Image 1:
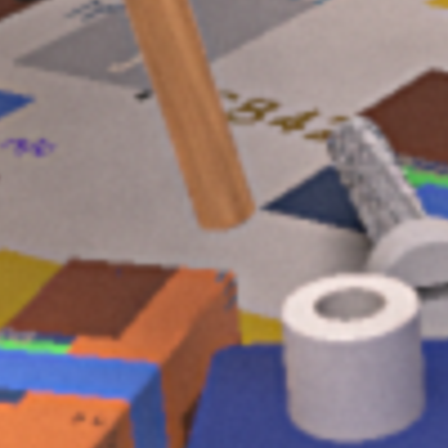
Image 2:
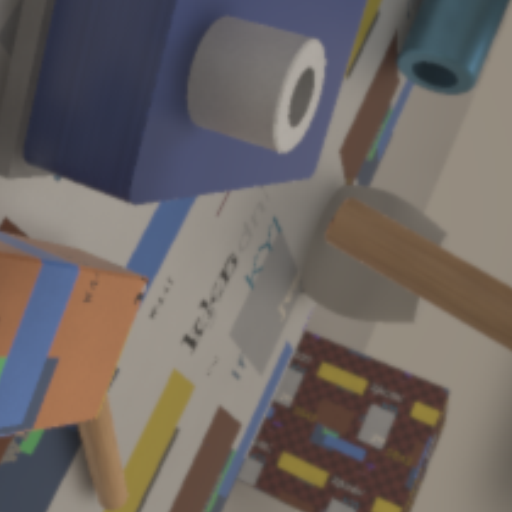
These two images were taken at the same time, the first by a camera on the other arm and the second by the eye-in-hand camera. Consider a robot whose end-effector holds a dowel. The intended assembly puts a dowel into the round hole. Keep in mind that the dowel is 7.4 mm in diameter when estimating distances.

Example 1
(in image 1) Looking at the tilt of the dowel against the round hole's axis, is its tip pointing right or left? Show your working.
Tip at (228, 218)
20 mm back along its center line: (181, 76)
If it were straight, that would be at (214, 69)
The difference has a component of 33.4 px left
At about 8.27 px/mm, that's 33.4 / 8.27 = 4.0 mm
Its tail end leans asin(4.0 / 20) = 12° that way, so its tip points right
Final answer: Right

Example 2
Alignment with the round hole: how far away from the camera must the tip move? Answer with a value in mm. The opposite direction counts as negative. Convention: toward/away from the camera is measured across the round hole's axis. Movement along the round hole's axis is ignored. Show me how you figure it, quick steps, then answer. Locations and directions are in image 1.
Image 1: tip at (228, 218), round hole at (349, 304)
Image 2: tip at (337, 218), round hole at (301, 97)
Let g be the gap along the axis, d the offset away from image 1's camera, and s the offset to the right in image 1
s ≈ -14.2 mm
In image 1 it looks 12.0 mm out along the axis: 0.89 g + 0.46 d + 0.01 s = 12.0
In image 2 it looks 9.8 mm out along the axis: 0.95 g - 0.31 d - 0.06 s = 9.8
Solving: g = 11.1 mm, d = 5.0 mm
Final answer: -5.0

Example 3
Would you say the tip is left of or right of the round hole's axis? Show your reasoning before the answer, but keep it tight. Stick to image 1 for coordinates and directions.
Tip at (228, 218), round hole at (349, 304)
Gap along the axis ≈ 11.1 mm
Pushed straight in, it lands at (235, 297)
Its miss has a component of 113.4 px left
Scale that way ≈ 7.98 px/mm
Offset = 113.4 / 7.98 = 14.2 mm
Final answer: Left
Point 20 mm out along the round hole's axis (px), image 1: (339, 158)
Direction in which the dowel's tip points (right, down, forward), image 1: [0.24, 0.89, 0.38]
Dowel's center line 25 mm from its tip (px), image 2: (498, 311)
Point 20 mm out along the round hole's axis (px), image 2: (434, 136)
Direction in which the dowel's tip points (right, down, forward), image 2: [-0.81, -0.50, 0.30]
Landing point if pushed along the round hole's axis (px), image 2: (267, 193)
